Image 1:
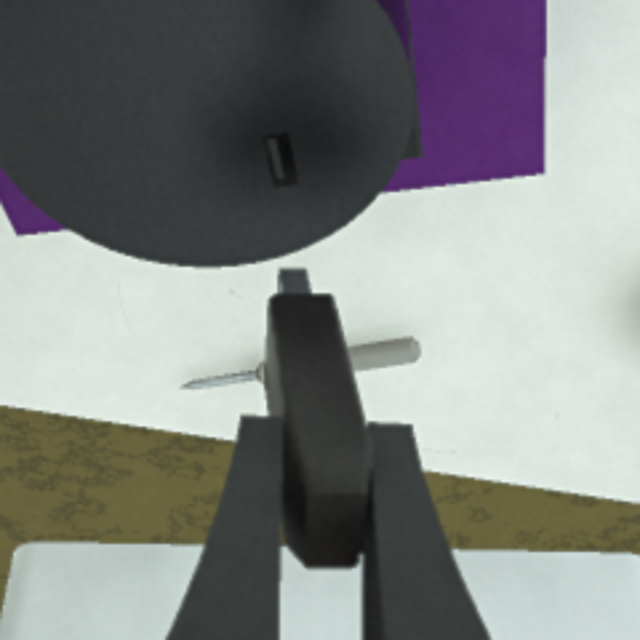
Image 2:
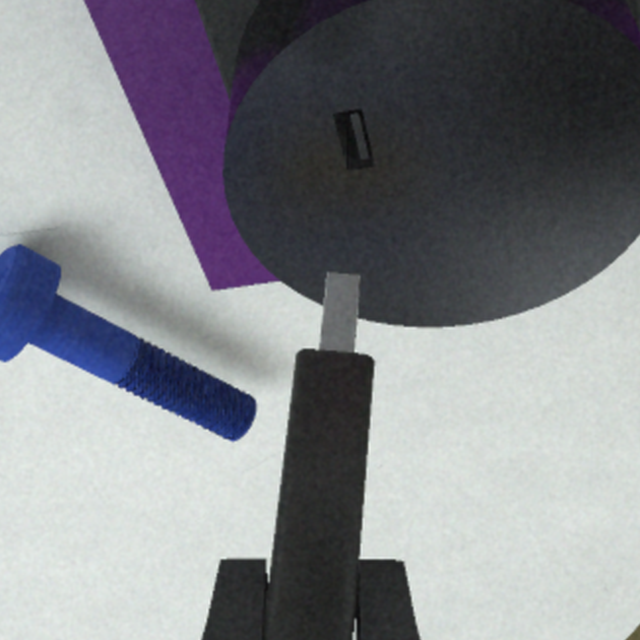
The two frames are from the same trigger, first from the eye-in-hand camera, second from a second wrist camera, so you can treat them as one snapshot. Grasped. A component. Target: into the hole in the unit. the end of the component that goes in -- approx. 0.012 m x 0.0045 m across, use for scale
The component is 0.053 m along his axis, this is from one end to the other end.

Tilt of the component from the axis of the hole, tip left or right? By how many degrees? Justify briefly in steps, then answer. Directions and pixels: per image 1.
Tip at (290, 299)
50 mm back along its center line: (330, 515)
If it were straight, that would be at (284, 589)
The difference has a component of 42.2 px right
At about 8.08 px/mm, that's 42.2 / 8.08 = 5.2 mm
Its back end leans asin(5.2 / 50) = 6° that way, so its tip points left
So: 6° left
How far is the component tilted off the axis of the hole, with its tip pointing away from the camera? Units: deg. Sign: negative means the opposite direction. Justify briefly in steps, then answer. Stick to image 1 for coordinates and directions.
If it were straight, the component would be seen about 48° from end-on
It's seen about 32° from end-on
Its back end leans 48 - 32 = 16° towards the camera, so its tip points away from the camera
So: 16
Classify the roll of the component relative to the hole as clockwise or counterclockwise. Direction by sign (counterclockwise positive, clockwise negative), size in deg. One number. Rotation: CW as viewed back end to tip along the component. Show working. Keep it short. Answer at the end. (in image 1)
Across its tip, its midline runs from (276, 300) to (304, 299)
Matched to the hole, that would run from (276, 302) to (304, 297)
So it's rolled about 13° clockwise
So: -13
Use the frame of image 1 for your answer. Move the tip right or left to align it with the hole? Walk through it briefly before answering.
Tip at (290, 299), hole at (280, 161)
Gap along the axis ≈ 33.1 mm
Pushed straight in, it lands at (293, 161)
Its miss has a component of 12.6 px right
Scale that way ≈ 5.61 px/mm
Offset = 12.6 / 5.61 = 2.2 mm
So: left
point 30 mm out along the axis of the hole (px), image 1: (276, 284)
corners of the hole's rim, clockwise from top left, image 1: (261, 136), (288, 133), (299, 184), (273, 188)
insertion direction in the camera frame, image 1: [0.06, -0.76, 0.65]
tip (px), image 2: (343, 291)
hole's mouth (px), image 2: (354, 140)
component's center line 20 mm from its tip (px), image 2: (329, 432)
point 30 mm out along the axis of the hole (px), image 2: (359, 274)
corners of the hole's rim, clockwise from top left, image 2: (332, 113), (362, 108), (375, 166), (347, 171)
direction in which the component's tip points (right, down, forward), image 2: [0.10, -0.87, 0.48]
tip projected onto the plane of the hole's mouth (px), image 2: (340, 140)
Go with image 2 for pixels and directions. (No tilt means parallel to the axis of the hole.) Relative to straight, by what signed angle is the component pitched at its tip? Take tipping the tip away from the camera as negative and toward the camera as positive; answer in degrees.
+17°
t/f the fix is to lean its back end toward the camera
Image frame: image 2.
true
